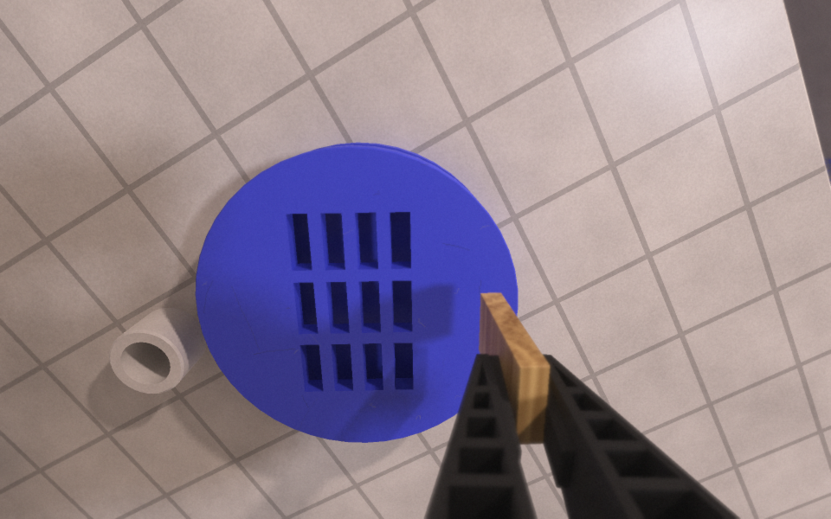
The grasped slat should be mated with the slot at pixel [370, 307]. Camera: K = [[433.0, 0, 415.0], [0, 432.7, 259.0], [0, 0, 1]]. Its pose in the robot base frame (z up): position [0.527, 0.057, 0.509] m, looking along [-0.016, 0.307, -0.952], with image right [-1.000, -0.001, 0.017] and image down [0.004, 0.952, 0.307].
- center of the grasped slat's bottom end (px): (489, 321)
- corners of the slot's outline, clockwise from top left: (358, 281), (378, 281), (381, 332), (361, 332)
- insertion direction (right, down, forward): [-0.02, -0.31, 0.95]
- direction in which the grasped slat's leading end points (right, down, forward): [-0.04, -0.27, 0.96]
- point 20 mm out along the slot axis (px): (364, 337)
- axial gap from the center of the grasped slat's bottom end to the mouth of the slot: 16.8 mm
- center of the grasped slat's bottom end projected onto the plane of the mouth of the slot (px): (480, 298)
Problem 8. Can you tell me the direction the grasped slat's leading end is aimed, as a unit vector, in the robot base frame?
[0.02, 0.04, -1.00]
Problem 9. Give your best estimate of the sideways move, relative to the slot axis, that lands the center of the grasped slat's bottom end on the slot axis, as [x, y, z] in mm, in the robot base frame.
[35.5, 2.9, 0.0]
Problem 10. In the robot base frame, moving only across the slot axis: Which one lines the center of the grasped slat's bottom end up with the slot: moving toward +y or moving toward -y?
+y
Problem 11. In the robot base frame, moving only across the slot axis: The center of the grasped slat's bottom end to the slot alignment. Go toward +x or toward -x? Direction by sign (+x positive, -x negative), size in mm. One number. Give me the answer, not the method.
35.5
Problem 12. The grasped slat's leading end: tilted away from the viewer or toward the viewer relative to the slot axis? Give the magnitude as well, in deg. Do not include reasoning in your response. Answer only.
2 degrees away
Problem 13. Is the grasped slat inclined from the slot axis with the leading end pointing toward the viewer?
no
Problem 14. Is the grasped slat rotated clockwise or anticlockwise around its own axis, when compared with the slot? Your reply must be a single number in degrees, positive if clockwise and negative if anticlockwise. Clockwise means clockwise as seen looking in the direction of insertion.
0
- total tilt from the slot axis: 3 degrees
